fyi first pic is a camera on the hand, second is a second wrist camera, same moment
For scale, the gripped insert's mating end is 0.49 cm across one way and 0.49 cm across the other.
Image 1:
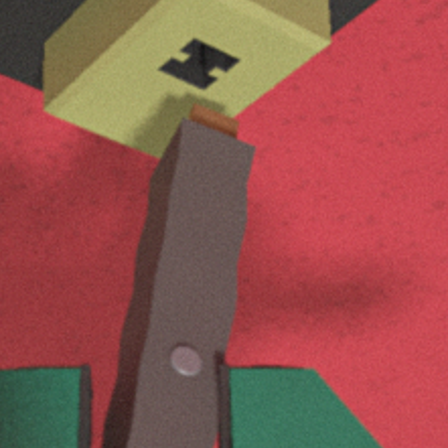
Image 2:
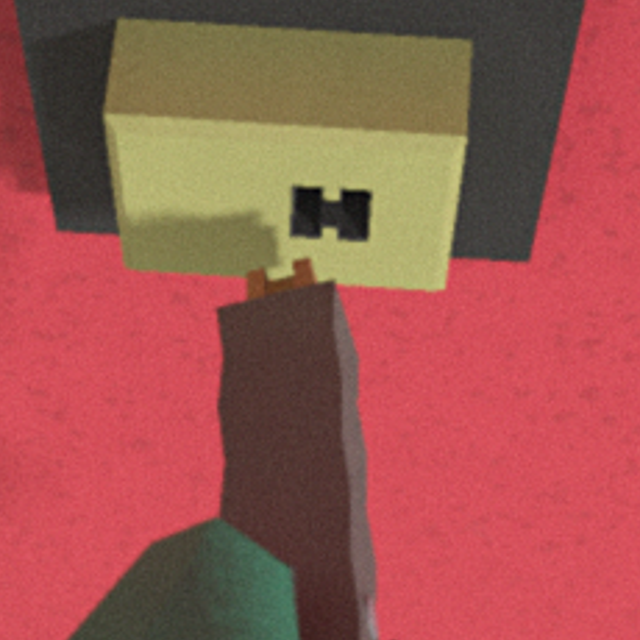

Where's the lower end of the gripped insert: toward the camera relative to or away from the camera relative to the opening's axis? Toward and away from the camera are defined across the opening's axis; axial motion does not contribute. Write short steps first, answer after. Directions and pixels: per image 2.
Image 2: tip at [286, 288], opening at [330, 214]
Image 1: tip at [207, 128], opening at [199, 64]
Let g be the gap along the axis, d the offset away from image 2's camera, and s the offset to the right in image 2
s ≈ -2.7 mm
In image 2 it looks 5.5 mm out along the axis: 0.78 g + 0.62 d + 0.01 s = 5.5
In image 1 it looks 0.6 mm across the axis (right is positive): 0.74 d + 0.67 s = 0.6
Solving: g = 4.5 mm, d = 3.3 mm
Answer: Away
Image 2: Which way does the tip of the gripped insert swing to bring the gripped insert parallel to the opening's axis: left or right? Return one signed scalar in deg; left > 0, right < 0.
-6
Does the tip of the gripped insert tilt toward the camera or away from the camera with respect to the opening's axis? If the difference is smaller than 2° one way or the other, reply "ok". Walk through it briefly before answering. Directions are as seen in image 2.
If it were straight, the gripped insert would be seen about 54° from end-on
It's seen about 39° from end-on
Its tail end leans 54 - 39 = 15° toward the camera, so its tip points away from the camera
Answer: Away
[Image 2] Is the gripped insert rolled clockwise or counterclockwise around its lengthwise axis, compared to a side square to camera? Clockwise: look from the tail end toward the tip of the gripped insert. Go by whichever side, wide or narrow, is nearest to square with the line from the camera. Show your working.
Across its tip, its midline runs from [255, 295] to [318, 280]
Square to the camera, that would run from [253, 290] to [319, 286]
So it's rolled about 13° counterclockwise
Answer: Counterclockwise
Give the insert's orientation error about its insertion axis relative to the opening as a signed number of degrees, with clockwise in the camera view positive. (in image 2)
-16°
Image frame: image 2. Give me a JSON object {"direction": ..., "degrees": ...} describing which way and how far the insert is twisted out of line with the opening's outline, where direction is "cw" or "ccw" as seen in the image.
{"direction": "ccw", "degrees": 16}
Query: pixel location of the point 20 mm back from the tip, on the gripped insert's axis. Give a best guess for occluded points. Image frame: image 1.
[184, 274]
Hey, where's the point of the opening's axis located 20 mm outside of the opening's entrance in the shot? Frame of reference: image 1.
[204, 242]
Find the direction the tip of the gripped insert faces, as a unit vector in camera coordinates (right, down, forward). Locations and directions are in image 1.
[0.15, -0.82, 0.55]
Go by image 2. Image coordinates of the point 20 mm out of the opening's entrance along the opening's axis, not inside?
[309, 449]
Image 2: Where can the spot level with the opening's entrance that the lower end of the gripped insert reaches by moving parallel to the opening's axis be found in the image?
[291, 239]
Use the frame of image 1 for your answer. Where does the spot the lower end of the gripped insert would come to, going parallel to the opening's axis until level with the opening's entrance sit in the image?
[206, 91]
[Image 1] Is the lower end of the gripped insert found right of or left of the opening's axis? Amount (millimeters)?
Right, 0.6 mm
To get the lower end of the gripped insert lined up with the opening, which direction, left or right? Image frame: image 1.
Left
